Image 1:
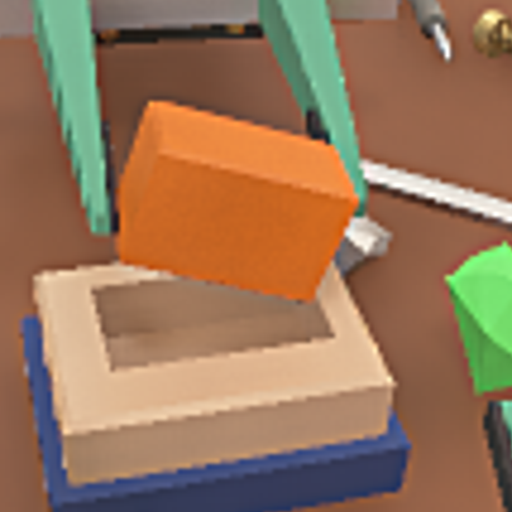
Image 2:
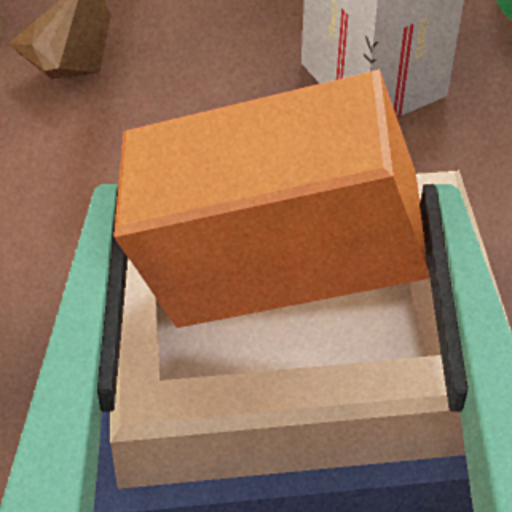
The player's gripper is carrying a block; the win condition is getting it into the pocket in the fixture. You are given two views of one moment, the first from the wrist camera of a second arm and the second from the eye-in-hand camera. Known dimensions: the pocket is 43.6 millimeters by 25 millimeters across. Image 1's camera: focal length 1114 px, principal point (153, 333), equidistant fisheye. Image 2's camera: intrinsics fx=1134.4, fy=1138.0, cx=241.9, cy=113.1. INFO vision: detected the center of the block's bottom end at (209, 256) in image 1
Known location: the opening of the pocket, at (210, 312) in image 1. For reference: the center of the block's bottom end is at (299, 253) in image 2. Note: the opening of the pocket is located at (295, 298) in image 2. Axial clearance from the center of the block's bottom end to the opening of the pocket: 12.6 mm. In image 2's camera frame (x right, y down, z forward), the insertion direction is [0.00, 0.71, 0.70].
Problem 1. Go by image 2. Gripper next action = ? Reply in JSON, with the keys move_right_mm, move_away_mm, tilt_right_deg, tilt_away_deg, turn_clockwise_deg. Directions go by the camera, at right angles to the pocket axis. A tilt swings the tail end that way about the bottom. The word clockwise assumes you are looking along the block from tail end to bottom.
{"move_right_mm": -0.3, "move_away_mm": 1.1, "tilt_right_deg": 19, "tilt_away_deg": 3, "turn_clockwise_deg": -6}
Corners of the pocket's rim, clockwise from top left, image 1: (90, 287), (298, 259), (336, 337), (110, 371)
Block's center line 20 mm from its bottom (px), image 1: (246, 167)
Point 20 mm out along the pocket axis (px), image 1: (212, 227)
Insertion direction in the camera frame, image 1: [0.02, 0.76, 0.65]
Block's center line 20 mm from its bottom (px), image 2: (257, 169)
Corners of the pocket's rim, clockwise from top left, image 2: (151, 247), (415, 225), (451, 354), (159, 380)
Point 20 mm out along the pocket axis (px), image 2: (299, 215)
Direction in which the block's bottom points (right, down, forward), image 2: [0.32, 0.65, 0.69]
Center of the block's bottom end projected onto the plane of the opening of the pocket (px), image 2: (296, 304)
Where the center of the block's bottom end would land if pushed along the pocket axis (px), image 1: (208, 308)
